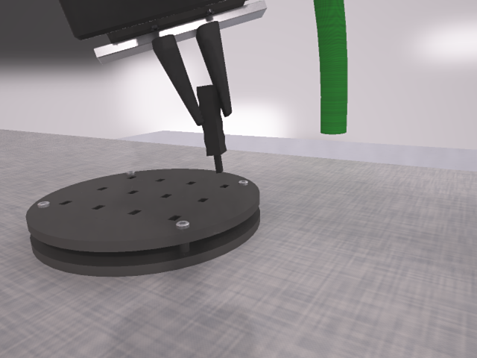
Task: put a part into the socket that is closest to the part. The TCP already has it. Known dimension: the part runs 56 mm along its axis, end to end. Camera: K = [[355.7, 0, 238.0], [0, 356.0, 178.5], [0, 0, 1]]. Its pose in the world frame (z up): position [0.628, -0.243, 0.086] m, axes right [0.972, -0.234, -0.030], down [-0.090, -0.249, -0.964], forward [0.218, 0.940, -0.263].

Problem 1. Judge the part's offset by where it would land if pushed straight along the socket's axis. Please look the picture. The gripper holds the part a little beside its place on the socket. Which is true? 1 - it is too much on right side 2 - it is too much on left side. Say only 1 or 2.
2
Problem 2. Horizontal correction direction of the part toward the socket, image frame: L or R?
R
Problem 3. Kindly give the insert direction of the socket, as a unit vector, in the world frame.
[0.00, 0.00, -1.00]
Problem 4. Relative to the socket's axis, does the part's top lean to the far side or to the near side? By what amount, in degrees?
2 degrees to the far side
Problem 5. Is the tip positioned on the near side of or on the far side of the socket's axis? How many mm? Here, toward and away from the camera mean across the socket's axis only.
Can't tell exactly from this view: probably between 10.0 mm to the near side and 1.0 mm to the far side. A closer look or another angle would help.
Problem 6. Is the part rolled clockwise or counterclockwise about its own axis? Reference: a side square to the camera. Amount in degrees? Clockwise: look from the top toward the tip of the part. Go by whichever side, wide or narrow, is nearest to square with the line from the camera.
Hard to tell from this view: probably between 63 degrees clockwise and 8 degrees clockwise. I'd look again from closer, or from another side.
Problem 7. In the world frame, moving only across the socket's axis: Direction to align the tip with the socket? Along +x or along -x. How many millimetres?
3.0 mm +x
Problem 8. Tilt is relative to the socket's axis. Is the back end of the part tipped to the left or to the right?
left
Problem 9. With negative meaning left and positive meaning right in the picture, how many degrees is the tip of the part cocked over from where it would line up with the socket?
6°
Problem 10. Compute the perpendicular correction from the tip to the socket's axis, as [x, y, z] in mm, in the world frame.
[3.0, 1.9, 0.0]
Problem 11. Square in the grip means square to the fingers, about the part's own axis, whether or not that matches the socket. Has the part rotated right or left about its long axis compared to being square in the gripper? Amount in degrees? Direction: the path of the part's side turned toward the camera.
Can't tell exactly from this view: probably between 73 degrees left and 18 degrees left. A closer look or another angle would help.
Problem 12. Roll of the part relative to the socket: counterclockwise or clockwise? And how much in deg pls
Can't tell exactly from this view: probably between 27 degrees clockwise and 29 degrees counterclockwise. I'd look again from closer, or from another side.
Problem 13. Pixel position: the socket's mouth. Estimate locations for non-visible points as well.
(224, 186)
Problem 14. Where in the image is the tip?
(219, 172)
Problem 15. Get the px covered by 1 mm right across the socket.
1.5
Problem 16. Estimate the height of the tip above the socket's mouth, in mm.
10.4
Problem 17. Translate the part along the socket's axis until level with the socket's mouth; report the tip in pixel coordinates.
(220, 187)
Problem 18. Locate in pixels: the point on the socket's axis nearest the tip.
(223, 171)
